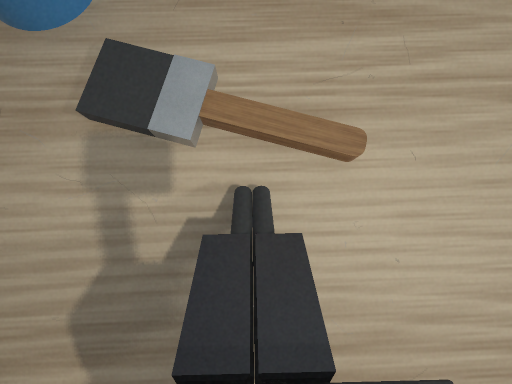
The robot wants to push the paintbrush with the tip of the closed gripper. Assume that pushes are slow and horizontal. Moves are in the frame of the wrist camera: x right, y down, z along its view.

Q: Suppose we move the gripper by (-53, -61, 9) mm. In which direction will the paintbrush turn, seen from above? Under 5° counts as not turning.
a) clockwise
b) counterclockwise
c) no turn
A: a

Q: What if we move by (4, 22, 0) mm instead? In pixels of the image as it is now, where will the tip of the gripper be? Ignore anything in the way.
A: (259, 235)
